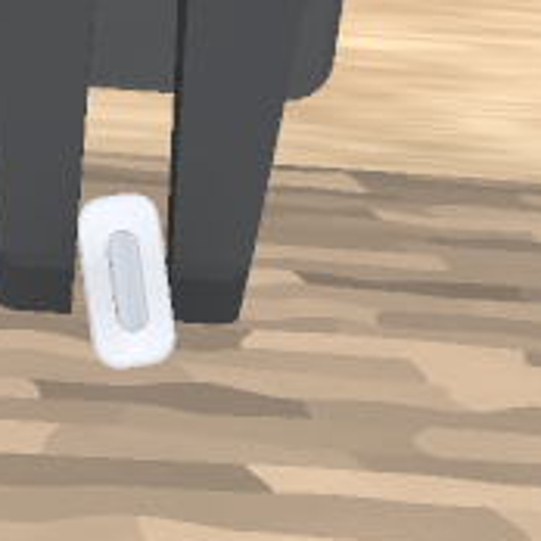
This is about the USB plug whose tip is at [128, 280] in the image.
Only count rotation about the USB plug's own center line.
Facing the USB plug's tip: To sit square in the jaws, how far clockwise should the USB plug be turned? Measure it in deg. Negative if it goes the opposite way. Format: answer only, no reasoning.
12

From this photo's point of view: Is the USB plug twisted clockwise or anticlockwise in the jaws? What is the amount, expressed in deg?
anticlockwise, 12°

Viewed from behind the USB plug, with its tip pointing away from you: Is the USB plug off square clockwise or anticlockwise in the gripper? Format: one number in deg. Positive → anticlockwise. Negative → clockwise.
-12

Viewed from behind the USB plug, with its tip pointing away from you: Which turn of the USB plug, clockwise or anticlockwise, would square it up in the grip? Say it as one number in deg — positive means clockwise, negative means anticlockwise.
-12

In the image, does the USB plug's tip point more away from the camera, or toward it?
toward
